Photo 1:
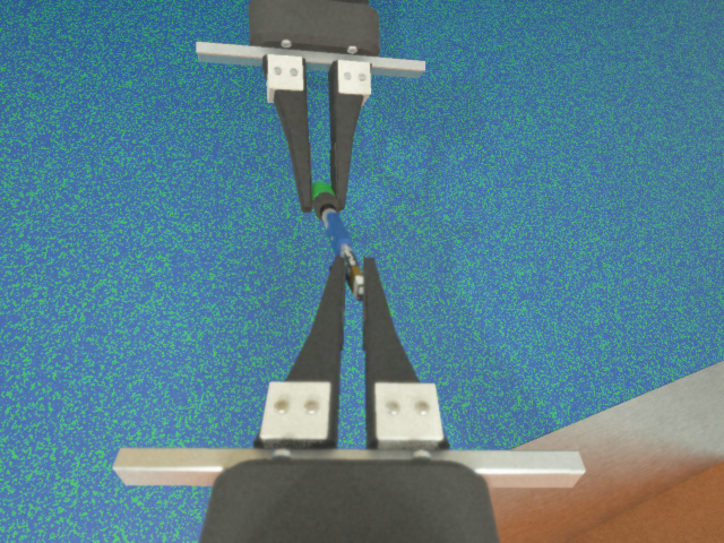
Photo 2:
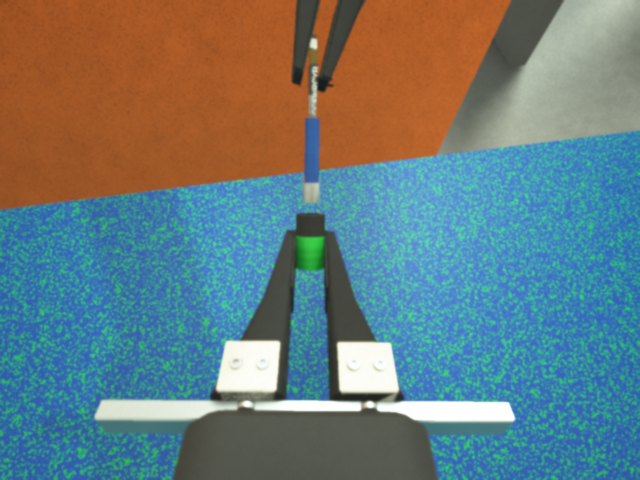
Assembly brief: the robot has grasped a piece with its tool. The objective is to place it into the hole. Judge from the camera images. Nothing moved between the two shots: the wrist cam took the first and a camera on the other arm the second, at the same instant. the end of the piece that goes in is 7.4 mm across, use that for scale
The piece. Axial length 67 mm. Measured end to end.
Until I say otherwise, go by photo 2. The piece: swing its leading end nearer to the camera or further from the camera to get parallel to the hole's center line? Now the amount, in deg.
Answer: 0 degrees

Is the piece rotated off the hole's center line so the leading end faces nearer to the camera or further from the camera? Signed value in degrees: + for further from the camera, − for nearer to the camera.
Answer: 0

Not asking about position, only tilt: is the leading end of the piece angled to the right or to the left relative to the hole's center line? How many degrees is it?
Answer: 0 degrees

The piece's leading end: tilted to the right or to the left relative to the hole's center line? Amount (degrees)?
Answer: 0 degrees
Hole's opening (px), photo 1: (327, 211)
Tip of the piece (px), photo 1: (329, 215)
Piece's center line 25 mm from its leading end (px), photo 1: (339, 239)
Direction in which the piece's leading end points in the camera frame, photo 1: [-0.24, -0.54, 0.81]
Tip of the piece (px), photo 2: (311, 202)
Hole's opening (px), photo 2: (310, 213)
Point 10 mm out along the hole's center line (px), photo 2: (311, 190)
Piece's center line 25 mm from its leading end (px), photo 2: (312, 143)
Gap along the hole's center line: 5 mm
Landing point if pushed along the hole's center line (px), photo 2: (311, 213)
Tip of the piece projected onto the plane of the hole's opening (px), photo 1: (327, 211)

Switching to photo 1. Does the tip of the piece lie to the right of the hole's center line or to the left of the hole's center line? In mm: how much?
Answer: 0 mm

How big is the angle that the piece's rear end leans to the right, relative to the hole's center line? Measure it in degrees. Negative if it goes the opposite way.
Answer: 0
